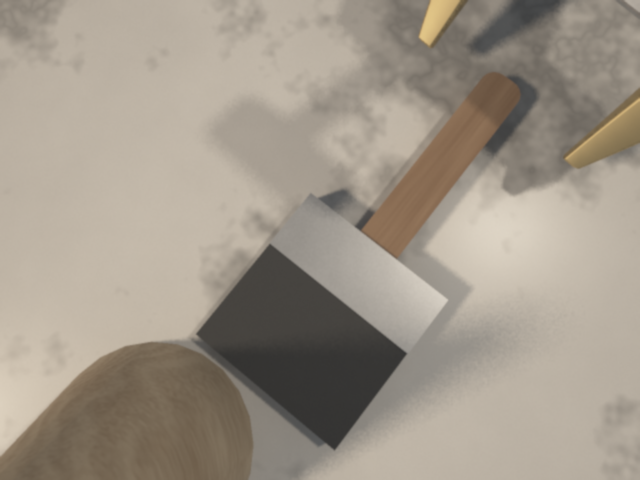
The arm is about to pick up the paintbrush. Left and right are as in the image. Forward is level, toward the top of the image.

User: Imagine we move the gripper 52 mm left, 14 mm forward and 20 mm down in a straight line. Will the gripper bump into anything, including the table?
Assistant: Yes
